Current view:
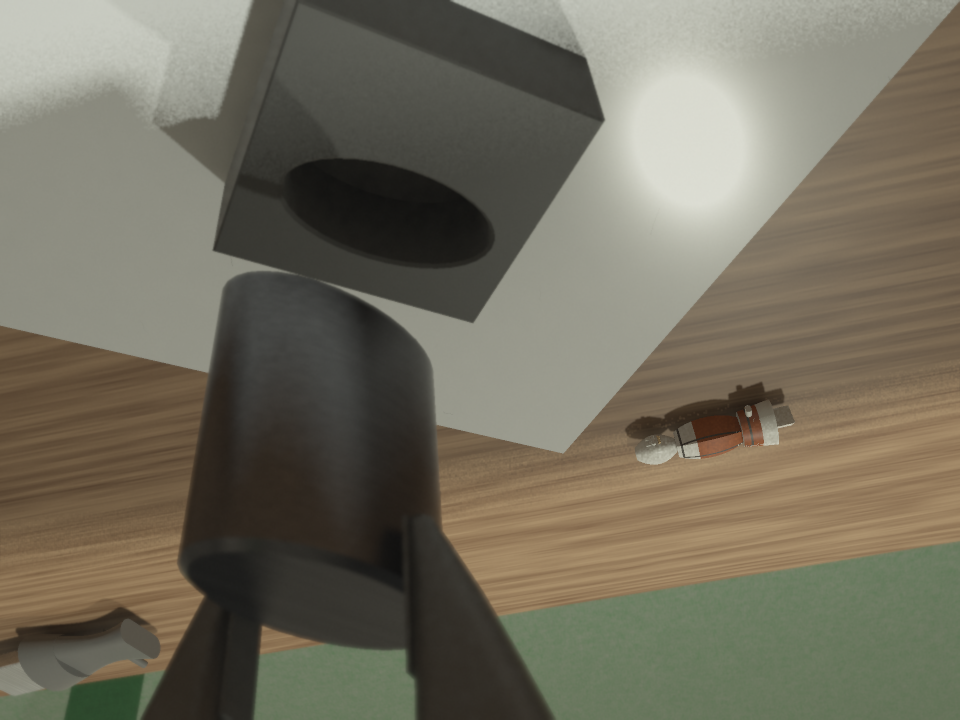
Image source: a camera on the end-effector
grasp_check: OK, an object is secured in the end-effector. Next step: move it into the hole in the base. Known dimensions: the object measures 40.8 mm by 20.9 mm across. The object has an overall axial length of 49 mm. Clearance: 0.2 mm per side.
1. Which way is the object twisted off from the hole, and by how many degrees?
Clockwise, 20°

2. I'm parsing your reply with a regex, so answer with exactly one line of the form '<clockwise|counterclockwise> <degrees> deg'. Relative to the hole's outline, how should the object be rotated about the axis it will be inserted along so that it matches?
counterclockwise 20 deg

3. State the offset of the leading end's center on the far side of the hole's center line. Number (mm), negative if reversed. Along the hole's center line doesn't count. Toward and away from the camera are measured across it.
2.4

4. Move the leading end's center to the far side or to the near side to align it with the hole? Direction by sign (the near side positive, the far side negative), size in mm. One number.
2.4

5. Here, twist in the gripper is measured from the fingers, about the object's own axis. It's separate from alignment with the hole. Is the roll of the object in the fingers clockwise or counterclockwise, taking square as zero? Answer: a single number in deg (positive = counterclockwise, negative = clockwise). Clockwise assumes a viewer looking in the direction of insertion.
25

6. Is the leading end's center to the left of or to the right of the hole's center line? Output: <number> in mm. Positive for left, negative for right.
9.6

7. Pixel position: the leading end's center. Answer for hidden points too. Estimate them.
[333, 335]

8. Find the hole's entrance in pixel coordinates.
[390, 216]

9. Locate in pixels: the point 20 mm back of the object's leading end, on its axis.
[329, 430]

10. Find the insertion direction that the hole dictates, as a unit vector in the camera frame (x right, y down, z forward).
[-0.08, -0.74, 0.67]

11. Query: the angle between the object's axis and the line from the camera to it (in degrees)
46

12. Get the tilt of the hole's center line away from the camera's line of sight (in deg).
39

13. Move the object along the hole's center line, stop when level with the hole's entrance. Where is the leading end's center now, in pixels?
[338, 225]

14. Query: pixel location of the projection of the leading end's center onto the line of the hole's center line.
[392, 326]
